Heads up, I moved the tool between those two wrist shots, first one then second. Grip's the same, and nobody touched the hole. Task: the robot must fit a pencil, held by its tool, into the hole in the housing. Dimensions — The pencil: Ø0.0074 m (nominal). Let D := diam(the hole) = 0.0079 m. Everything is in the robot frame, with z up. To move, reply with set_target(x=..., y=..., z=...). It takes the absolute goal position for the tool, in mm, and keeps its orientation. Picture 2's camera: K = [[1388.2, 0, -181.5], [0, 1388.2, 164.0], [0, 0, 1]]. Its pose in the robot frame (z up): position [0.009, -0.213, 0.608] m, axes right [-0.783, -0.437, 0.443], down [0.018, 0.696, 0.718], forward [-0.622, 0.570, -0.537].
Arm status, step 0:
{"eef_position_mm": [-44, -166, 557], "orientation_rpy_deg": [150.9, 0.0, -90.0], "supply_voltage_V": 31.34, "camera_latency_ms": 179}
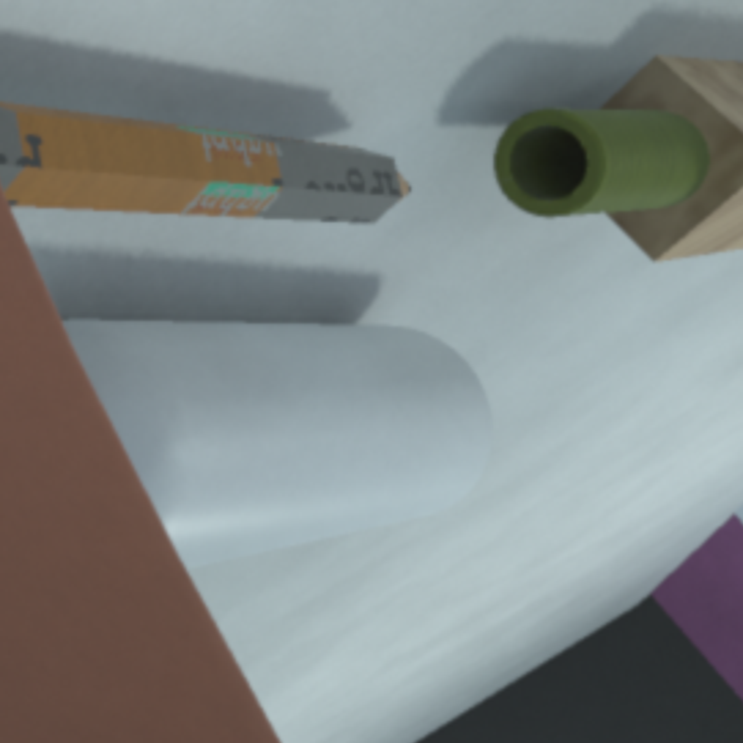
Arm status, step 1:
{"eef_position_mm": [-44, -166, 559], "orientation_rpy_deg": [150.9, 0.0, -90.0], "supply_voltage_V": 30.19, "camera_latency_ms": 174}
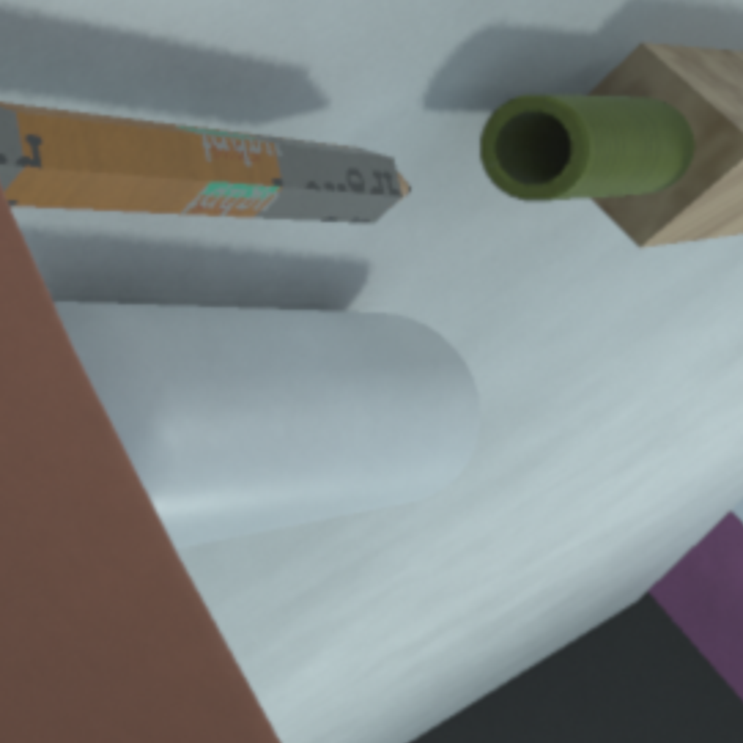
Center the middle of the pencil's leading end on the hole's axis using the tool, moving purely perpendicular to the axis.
set_target(x=-44, y=-171, z=559)
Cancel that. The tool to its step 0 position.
set_target(x=-44, y=-166, z=557)
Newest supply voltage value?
30.19 V
